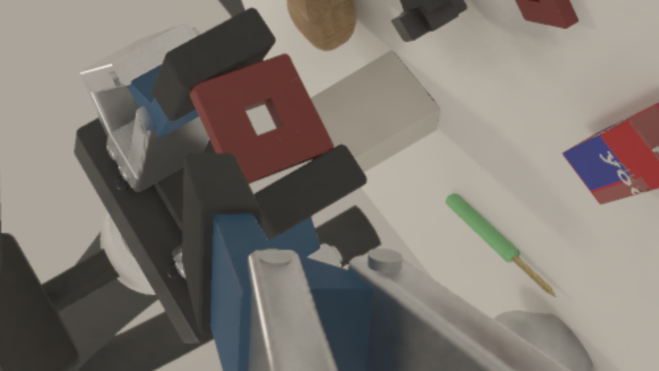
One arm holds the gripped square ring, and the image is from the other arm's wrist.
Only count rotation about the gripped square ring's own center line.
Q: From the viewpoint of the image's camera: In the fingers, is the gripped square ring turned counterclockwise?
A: No

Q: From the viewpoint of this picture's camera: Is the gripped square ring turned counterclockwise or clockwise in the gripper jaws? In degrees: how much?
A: Clockwise, 8 degrees

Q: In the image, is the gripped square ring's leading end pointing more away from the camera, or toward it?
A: Toward

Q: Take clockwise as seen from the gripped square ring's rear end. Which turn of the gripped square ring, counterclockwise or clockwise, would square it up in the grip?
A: Clockwise

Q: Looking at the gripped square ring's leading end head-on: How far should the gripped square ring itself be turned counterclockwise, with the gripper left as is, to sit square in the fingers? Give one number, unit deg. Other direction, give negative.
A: 8
